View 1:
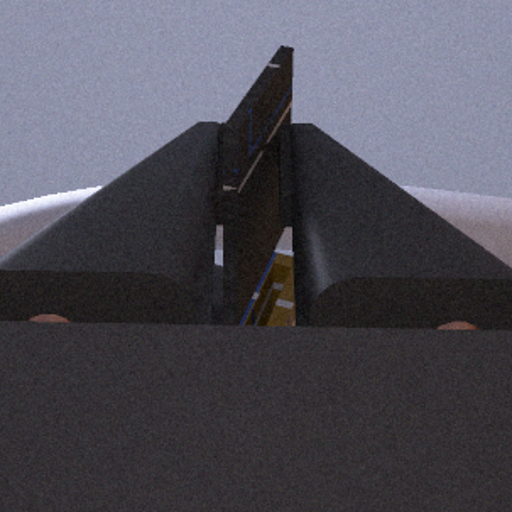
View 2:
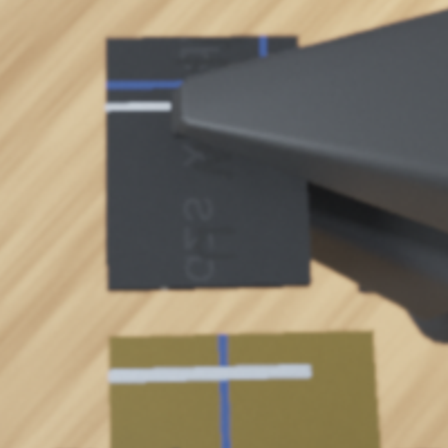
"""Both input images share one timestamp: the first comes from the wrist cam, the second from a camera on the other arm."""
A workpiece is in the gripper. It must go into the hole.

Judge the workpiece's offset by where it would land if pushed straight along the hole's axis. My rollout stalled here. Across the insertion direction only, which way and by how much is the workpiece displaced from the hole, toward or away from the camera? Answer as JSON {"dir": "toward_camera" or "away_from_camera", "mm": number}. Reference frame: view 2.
{"dir": "toward_camera", "mm": 1}

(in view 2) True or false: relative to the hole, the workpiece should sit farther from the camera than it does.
True

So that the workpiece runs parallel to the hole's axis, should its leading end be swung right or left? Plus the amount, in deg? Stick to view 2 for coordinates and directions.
0°

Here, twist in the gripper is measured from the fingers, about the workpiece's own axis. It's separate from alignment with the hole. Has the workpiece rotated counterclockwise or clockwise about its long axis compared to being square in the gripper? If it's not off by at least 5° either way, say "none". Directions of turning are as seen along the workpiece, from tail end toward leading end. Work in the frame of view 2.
clockwise

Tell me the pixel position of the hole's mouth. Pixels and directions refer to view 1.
(257, 320)

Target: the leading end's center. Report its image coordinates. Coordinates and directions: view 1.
(258, 270)

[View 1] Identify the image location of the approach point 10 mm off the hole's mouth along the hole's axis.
(258, 265)

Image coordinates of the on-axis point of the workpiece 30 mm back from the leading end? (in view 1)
(261, 95)

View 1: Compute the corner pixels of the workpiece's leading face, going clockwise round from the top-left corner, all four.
(275, 220), (288, 223), (237, 329), (223, 325)

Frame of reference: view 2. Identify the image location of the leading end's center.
(209, 288)

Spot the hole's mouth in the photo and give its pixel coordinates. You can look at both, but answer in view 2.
(240, 339)

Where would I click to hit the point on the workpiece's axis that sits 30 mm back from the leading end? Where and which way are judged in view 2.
(202, 53)

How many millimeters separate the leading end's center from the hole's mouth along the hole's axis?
6 mm

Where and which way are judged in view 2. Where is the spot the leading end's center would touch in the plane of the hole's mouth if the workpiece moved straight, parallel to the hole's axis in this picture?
(210, 338)

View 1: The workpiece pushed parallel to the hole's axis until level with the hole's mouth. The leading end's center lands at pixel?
(257, 301)
